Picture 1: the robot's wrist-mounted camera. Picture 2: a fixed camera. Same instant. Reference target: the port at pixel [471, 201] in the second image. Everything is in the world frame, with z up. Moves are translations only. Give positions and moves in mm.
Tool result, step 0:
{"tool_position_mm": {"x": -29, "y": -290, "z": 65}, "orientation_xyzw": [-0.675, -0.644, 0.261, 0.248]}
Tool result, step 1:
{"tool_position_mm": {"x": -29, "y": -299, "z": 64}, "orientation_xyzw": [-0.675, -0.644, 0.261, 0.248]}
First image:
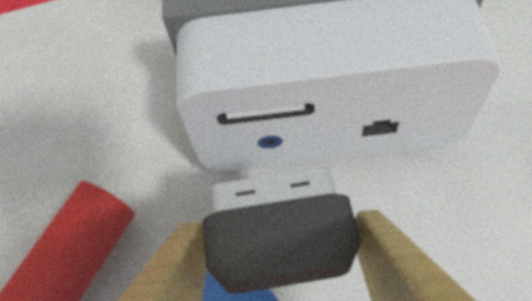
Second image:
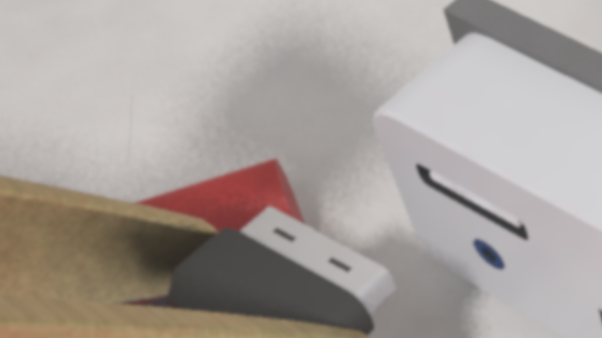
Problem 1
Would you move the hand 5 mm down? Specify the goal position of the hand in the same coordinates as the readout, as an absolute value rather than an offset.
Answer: {"x": -29, "y": -299, "z": 59}

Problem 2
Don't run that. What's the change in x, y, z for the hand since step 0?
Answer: {"x": 0, "y": -9, "z": -1}

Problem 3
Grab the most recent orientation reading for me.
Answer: [-0.675, -0.644, 0.261, 0.248]
